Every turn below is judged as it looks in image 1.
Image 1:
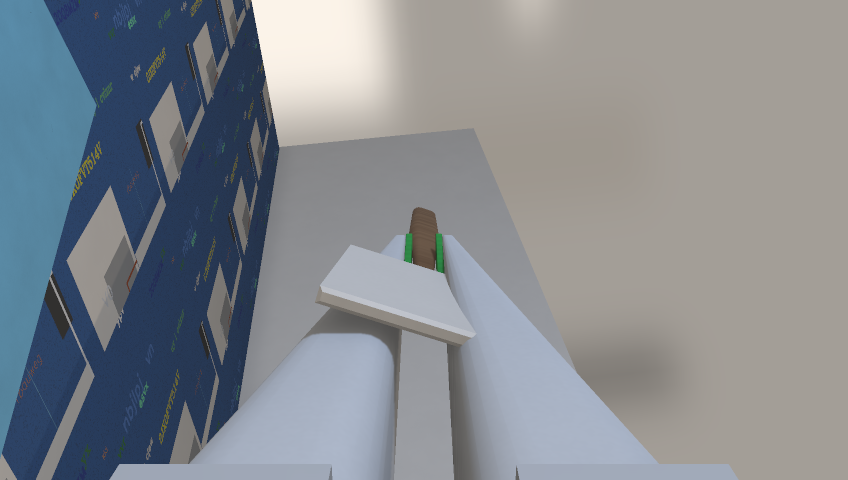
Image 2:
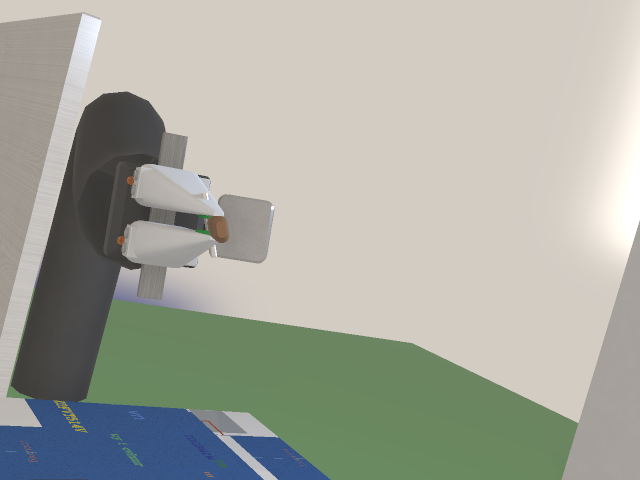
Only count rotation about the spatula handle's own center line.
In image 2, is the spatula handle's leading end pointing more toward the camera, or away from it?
toward
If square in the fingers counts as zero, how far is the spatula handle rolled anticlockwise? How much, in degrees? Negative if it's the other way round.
-18
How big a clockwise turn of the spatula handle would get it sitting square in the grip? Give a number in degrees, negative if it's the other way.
-18
